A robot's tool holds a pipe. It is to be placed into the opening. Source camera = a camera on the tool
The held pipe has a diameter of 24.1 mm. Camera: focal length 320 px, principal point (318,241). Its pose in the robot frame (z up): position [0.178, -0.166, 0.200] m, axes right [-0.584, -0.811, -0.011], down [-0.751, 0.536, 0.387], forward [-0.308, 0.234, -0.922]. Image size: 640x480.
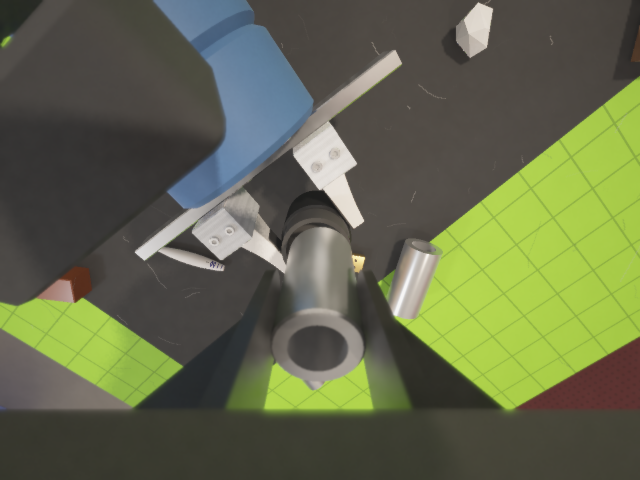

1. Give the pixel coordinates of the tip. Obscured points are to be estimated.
(320,255)
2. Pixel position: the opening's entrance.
(316,251)
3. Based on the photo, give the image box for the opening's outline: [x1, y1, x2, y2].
[286, 222, 346, 277]
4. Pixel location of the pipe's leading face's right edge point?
(351,256)
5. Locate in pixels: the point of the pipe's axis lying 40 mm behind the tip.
(318,326)
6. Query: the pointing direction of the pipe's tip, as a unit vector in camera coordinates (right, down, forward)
[0.02, -0.44, 0.90]
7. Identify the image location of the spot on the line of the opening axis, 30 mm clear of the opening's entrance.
(315,287)
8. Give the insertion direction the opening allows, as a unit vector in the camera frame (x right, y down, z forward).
[0.00, -0.38, 0.93]
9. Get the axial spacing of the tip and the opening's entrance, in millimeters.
11.5 mm
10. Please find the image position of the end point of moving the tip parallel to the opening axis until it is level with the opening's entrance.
(320,244)
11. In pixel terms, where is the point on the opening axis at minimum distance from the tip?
(316,263)
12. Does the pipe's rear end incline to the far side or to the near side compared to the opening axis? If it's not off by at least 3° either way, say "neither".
Far side
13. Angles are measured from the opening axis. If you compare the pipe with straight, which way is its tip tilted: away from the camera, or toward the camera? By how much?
Toward the camera, 4 degrees
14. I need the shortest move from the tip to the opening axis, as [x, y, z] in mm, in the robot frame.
[-1.5, 3.1, 0.1]
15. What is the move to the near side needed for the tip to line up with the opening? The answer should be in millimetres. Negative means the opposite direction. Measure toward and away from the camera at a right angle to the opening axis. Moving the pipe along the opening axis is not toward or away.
-3.0
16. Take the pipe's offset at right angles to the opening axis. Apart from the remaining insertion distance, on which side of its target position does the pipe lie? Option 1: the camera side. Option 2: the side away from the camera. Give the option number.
1
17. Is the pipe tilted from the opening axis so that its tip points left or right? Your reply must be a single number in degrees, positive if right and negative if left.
1
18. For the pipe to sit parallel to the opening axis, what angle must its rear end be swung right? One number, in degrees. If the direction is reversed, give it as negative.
1
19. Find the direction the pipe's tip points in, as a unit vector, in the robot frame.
[0.04, -0.04, -1.00]
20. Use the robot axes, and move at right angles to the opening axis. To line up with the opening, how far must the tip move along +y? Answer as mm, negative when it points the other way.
3.1
